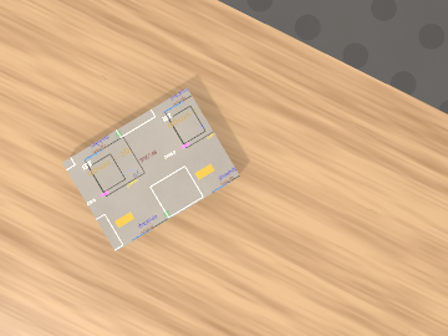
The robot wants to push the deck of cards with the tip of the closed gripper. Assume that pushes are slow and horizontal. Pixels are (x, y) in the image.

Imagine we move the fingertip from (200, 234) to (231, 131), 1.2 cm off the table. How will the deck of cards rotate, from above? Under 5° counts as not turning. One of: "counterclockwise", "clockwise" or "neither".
counterclockwise
